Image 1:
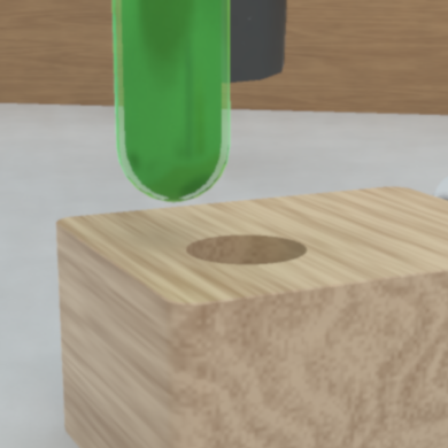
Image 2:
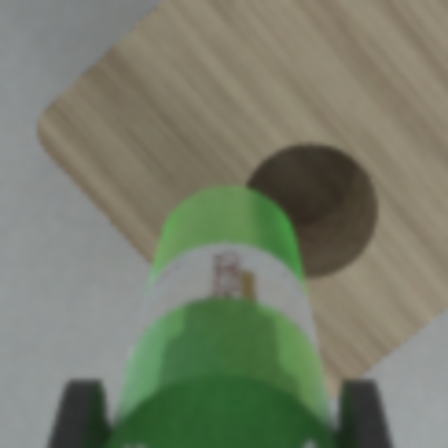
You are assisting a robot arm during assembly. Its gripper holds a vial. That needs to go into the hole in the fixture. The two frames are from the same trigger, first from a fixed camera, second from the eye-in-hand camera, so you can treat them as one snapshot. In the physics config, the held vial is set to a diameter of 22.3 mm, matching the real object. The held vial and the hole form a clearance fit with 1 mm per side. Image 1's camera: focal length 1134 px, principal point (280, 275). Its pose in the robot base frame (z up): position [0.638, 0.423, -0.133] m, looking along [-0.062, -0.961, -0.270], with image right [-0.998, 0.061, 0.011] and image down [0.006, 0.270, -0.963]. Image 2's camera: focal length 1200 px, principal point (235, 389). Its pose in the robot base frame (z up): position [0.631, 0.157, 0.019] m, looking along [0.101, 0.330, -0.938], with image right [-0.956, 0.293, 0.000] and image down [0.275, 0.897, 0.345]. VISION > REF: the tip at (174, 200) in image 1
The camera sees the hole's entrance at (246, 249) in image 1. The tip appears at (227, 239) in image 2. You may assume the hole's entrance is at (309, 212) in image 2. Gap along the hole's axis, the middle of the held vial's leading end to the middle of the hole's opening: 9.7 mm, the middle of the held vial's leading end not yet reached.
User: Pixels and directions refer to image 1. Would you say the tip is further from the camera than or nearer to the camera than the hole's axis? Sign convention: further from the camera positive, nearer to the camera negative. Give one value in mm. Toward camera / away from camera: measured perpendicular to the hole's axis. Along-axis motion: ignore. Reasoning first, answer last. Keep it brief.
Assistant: Image 1: tip at (174, 200), hole at (246, 249)
Image 2: tip at (227, 239), hole at (309, 212)
Let g be the gap along the axis, d the offset away from image 1's camera, and s the offset to the right in image 1
s ≈ -14.4 mm
In image 1 it looks 9.7 mm out along the axis: 0.97 g + 0.25 d + 0.01 s = 9.7
In image 2 it looks 0.6 mm out along the axis: 0.21 g - 0.98 d - 0.01 s = 0.6
Solving: g = 9.7 mm, d = 1.6 mm
Answer: 1.6
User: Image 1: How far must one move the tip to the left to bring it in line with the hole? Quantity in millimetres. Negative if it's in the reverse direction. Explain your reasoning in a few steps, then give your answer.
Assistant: Tip at (174, 200), hole at (246, 249)
Gap along the axis ≈ 9.7 mm
Pushed straight in, it lands at (174, 247)
Its miss has a component of 71.6 px to the left
Scale that way ≈ 4.98 px/mm
Offset = 71.6 / 4.98 = 14.4 mm
Answer: -14.4
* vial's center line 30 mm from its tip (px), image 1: (171, 46)
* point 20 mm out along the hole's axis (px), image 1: (246, 150)
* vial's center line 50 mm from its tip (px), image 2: (225, 326)
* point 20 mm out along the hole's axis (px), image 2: (316, 237)
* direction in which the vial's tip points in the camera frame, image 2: [0.00, -0.35, 0.94]
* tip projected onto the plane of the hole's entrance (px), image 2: (228, 227)
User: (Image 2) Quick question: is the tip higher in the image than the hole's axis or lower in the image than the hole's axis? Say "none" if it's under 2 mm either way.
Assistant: lower
